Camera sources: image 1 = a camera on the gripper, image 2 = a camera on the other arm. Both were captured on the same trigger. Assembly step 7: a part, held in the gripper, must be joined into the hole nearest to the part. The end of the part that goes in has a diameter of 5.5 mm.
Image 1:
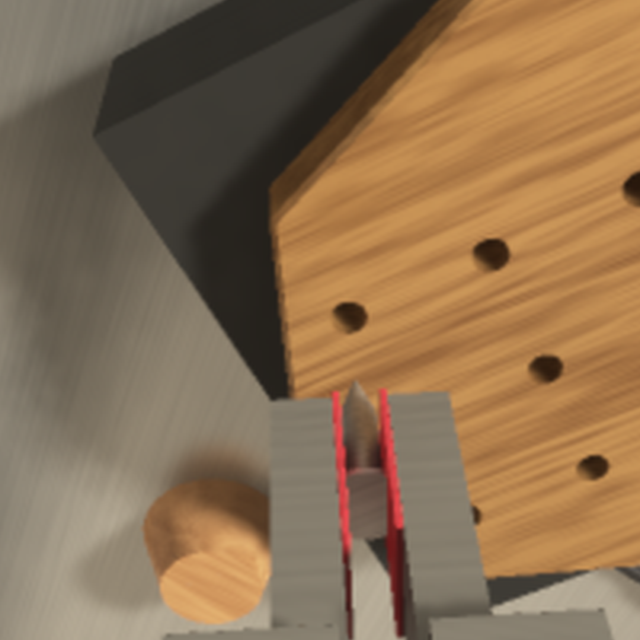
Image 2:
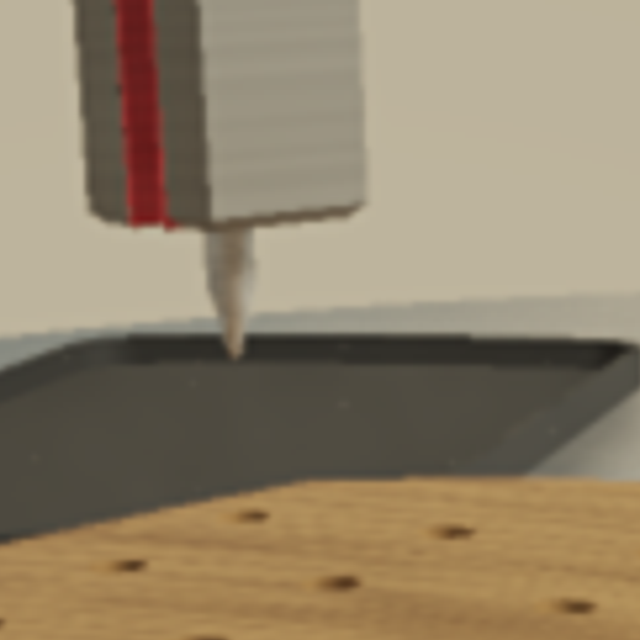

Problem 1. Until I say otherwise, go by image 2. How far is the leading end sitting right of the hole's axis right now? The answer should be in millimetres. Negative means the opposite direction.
0.0

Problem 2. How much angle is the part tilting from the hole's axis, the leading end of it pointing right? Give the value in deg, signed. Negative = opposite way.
0

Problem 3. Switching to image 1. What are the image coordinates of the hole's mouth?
(348, 317)

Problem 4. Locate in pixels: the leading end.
(354, 382)

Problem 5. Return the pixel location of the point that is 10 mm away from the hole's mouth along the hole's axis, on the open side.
(351, 352)

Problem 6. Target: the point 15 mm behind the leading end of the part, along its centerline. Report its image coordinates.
(360, 443)

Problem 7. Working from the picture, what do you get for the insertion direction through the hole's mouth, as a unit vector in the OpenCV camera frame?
[-0.05, -0.63, 0.78]

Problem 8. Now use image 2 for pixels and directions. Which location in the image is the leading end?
(234, 356)

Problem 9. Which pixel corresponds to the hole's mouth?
(243, 516)

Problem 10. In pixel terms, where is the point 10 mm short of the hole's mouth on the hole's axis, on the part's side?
(238, 429)

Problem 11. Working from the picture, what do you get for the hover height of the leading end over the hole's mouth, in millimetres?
18.3

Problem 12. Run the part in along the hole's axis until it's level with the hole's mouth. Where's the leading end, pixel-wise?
(243, 516)

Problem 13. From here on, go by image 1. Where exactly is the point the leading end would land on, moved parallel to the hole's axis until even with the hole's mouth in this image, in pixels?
(348, 317)
